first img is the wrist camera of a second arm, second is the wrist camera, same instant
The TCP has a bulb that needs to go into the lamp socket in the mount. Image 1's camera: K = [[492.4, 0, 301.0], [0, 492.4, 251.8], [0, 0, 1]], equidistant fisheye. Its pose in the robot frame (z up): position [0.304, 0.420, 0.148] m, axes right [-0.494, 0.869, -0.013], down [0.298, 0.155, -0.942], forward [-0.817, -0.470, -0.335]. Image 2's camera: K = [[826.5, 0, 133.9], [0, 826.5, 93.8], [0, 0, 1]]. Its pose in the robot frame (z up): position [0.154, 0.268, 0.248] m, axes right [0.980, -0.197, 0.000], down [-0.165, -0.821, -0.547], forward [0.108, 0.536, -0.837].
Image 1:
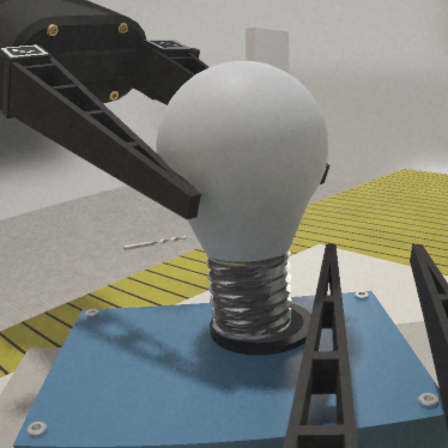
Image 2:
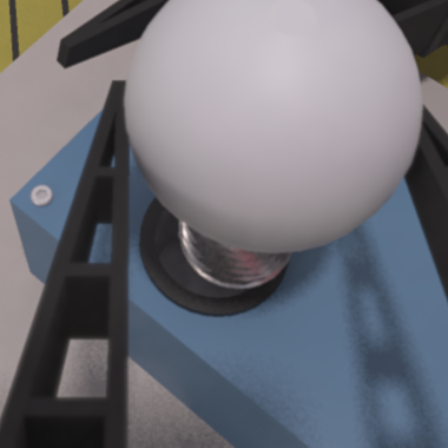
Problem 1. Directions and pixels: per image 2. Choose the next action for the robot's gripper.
Move the bulb 4.2 mm to the left and 1.2 mm toward the viewer. Then guide it straight in.
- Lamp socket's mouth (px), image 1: (261, 322)
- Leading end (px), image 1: (252, 323)
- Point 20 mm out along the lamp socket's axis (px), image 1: (259, 265)
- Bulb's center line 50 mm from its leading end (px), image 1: (243, 167)
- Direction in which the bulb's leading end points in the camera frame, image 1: [0.02, 0.94, 0.33]
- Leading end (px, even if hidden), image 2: (234, 237)
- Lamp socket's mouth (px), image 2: (215, 239)
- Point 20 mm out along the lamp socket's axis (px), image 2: (223, 200)
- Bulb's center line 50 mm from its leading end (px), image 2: (264, 123)
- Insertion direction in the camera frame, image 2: [0.00, 0.55, 0.84]
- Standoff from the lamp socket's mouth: 1.2 mm
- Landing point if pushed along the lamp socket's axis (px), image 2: (234, 239)
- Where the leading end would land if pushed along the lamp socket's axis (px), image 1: (252, 326)
